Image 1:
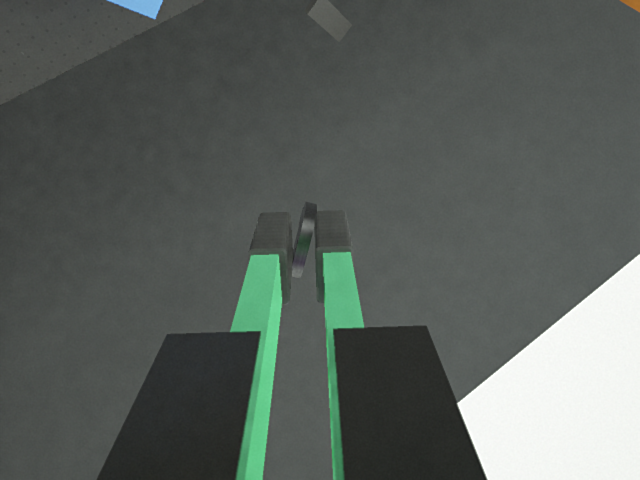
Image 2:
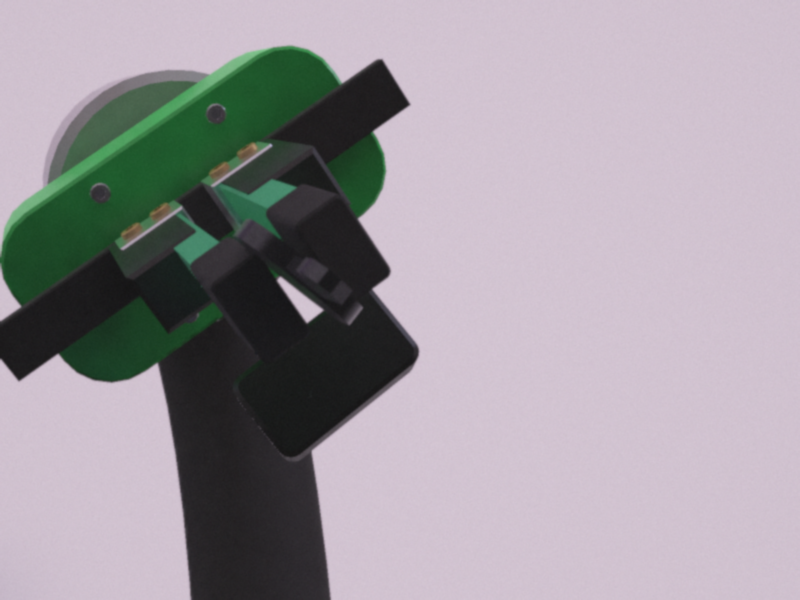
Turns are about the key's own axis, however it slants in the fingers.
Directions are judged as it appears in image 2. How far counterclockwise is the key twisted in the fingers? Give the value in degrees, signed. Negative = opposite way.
16
